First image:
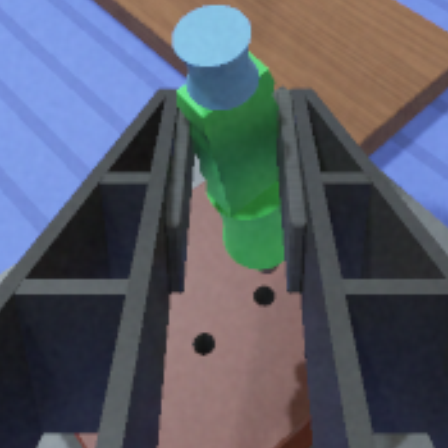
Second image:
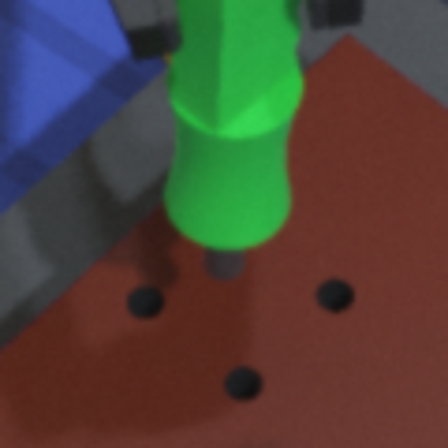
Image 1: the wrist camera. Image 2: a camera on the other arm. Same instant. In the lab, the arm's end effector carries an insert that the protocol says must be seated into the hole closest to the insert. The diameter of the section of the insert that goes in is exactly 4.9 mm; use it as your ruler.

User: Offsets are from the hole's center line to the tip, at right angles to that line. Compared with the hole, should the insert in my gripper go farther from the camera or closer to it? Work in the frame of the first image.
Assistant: It should go farther from the camera.
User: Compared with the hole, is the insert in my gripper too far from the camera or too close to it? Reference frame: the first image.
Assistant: It's too close to the camera.
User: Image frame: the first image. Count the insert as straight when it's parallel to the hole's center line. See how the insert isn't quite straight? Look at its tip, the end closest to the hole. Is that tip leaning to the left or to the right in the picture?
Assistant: Right
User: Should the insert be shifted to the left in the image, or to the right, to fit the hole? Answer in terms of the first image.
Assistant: It should be shifted to the left.
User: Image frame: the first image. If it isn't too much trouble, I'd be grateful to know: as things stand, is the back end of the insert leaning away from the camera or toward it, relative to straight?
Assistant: Toward
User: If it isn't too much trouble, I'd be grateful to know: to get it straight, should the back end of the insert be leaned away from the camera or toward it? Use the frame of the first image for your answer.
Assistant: Away
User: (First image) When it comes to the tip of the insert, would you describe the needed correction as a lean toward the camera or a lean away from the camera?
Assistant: Toward
